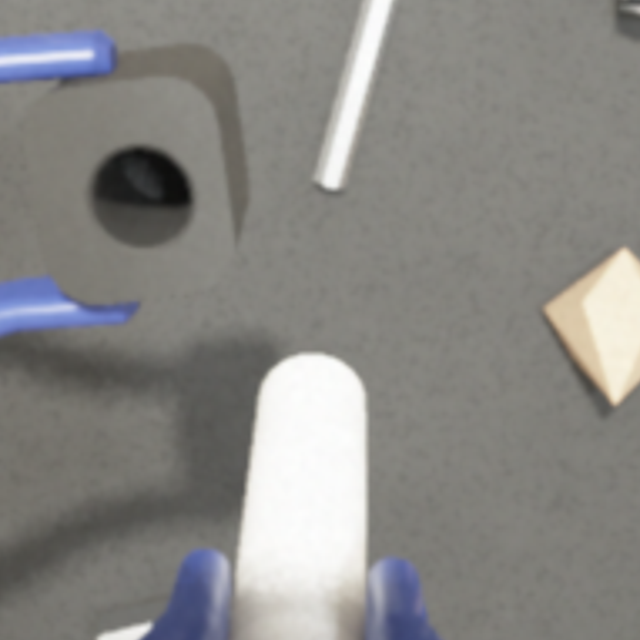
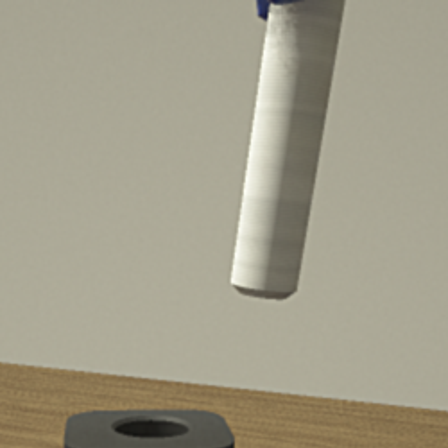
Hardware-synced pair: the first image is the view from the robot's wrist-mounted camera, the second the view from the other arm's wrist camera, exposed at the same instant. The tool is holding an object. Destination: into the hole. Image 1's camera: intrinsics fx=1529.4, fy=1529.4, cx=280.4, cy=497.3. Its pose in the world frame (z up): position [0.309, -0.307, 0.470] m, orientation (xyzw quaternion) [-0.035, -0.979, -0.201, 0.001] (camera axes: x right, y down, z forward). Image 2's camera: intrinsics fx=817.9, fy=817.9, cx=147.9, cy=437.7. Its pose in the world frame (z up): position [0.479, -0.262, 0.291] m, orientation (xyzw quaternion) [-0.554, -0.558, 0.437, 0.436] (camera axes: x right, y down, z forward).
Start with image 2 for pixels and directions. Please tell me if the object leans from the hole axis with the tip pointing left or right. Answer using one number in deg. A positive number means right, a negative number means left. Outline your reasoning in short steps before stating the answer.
Tip at [262, 295]
50 mm back along its center line: [303, 31]
If it were straight, that would be at [273, 30]
The difference has a component of 29.3 px right
At about 5.33 px/mm, that's 29.3 / 5.33 = 5.5 mm
Its tail end leans asin(5.5 / 50) = 6° that way, so its tip points left
Answer: -6

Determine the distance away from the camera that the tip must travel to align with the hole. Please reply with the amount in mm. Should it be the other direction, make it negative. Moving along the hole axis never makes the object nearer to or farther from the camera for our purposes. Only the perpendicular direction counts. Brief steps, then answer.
Image 2: tip at [262, 295], hole at [152, 426]
Image 1: tip at [312, 397], hole at [141, 199]
Let g be the gap along the axis, d the offset away from image 2's camera, and s the offset to the right in image 2
s ≈ 21.1 mm
In image 2 it looks 27.3 mm out along the axis: 0.96 g + 0.28 d - 0.02 s = 27.3
In image 1 it looks 32.0 mm across the axis (right is positive): 0.86 d + 0.51 s = 32.0
Solving: g = 21.7 mm, d = 24.7 mm
Answer: -24.7

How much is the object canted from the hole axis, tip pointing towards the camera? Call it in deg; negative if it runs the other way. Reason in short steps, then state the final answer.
Tip at [262, 295]
50 mm back along its center line: [303, 31]
If it were straight, that would be at [273, 30]
The difference has a component of 0.4 px towards the camera
At about 1.08 px/mm, that's 0.4 / 1.08 = 0.4 mm
Its tail end leans asin(0.4 / 50) = 0° that way
Answer: 0

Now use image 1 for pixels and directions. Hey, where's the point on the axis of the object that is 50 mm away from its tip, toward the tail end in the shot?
[298, 610]

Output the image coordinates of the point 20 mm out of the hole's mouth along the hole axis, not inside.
[121, 234]

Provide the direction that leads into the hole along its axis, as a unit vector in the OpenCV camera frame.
[0.04, -0.40, 0.92]

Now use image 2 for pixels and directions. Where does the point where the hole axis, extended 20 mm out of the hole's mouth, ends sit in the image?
[152, 320]

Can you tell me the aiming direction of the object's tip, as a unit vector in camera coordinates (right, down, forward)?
[-0.11, 0.95, 0.30]

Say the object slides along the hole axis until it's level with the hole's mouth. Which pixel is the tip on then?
[258, 397]

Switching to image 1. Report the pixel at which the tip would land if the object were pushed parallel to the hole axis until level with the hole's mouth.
[315, 347]
